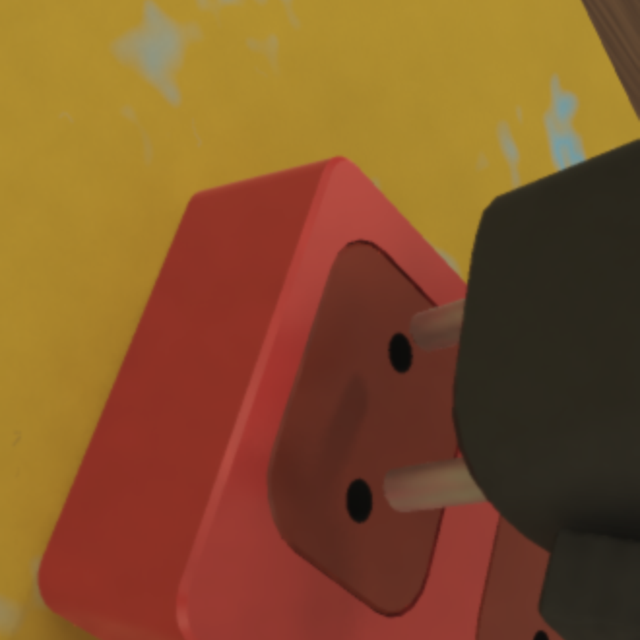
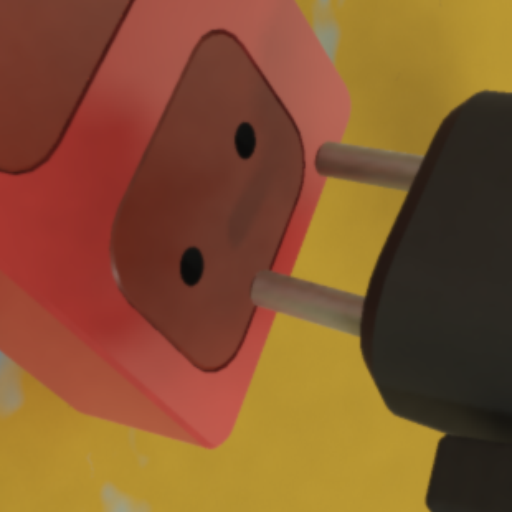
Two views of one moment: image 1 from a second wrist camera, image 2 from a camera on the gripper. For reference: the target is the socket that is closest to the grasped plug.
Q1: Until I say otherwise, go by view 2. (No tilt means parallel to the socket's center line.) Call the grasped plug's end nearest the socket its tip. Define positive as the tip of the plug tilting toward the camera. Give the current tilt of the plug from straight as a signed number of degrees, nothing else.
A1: 5
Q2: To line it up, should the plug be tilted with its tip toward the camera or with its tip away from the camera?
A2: Tilt it 5° with its tip away from the camera.
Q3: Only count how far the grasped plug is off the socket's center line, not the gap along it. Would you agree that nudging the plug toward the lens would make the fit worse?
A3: No
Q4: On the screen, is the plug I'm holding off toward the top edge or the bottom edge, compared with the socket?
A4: bottom
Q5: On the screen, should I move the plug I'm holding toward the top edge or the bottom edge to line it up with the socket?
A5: top
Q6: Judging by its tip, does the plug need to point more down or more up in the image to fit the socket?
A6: down
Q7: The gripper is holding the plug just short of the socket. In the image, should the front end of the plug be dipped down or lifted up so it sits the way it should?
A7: down
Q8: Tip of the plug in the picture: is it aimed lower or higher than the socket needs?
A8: higher
